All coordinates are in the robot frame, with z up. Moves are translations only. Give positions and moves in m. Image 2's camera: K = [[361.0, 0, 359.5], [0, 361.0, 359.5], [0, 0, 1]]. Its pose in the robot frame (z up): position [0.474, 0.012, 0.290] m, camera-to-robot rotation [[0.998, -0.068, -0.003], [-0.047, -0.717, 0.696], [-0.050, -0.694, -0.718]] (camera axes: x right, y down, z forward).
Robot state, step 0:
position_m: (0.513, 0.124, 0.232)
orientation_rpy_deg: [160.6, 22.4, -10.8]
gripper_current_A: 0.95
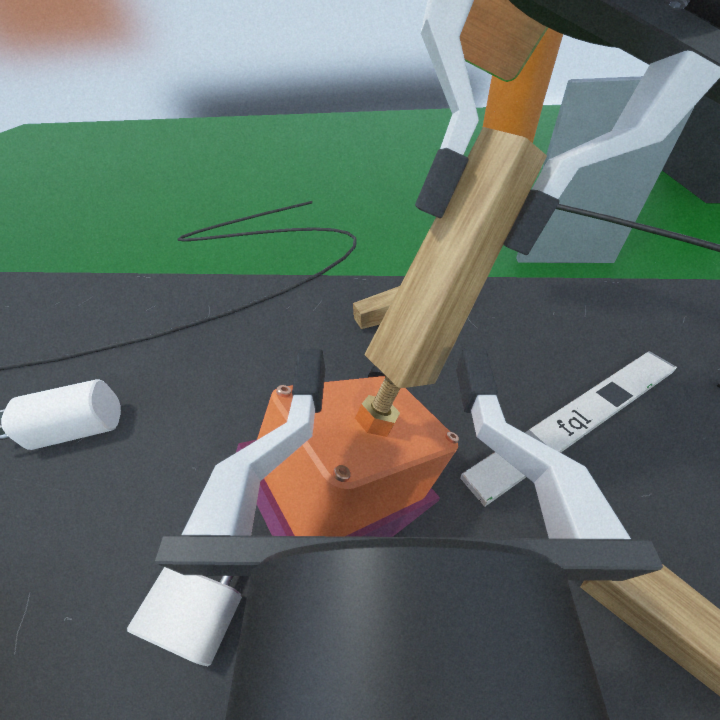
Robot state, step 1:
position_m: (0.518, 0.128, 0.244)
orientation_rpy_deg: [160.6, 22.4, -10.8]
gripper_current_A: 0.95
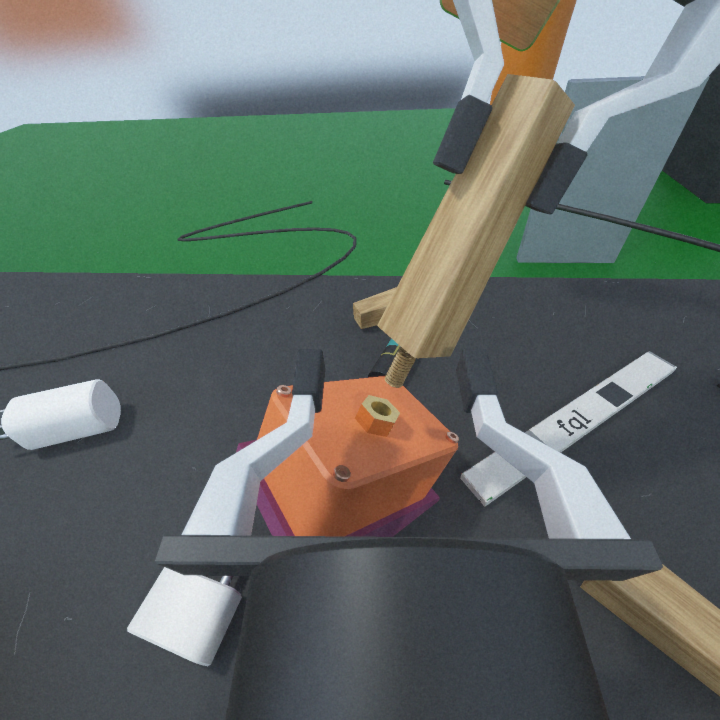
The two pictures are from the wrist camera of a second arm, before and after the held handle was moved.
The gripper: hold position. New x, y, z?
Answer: (0.518, 0.128, 0.244)

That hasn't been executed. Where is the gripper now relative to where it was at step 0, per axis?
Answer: (0.005, 0.004, 0.012)
